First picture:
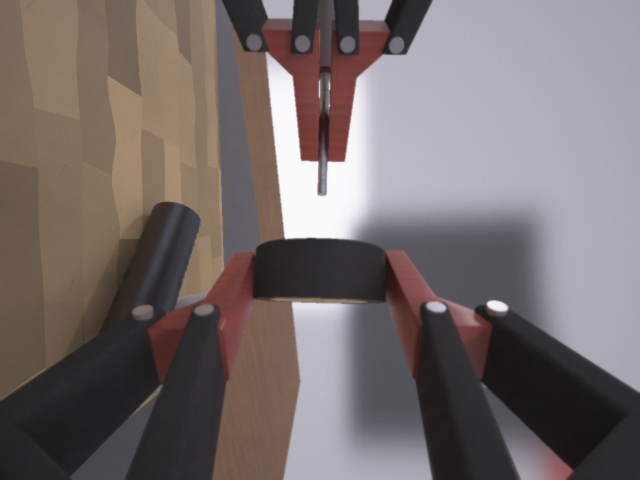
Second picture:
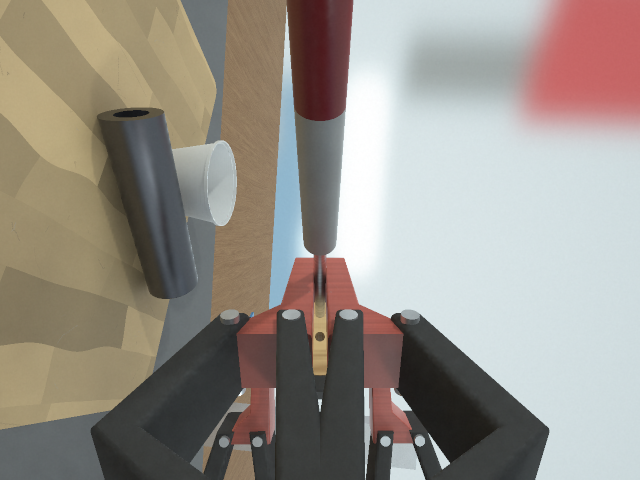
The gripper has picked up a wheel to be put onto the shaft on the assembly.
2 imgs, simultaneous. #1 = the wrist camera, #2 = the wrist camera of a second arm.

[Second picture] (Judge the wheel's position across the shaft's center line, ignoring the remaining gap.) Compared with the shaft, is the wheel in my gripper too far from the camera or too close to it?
It's too close to the camera.
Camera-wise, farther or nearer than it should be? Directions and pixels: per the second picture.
Nearer
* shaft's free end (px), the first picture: (322, 194)
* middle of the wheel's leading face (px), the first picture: (320, 250)
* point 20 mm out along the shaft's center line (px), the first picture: (320, 245)
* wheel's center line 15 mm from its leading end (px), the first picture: (319, 291)
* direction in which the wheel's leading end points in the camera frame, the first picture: [0.03, -0.98, 0.21]
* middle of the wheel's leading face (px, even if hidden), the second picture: (319, 336)
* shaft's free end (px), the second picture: (319, 313)
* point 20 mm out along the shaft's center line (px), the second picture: (319, 330)
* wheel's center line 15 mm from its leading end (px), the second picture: (319, 346)
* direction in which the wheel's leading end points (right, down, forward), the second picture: [0.00, -0.55, -0.84]
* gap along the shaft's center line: 22 mm
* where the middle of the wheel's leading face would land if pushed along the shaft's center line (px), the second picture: (319, 318)
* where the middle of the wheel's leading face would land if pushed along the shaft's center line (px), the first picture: (322, 192)
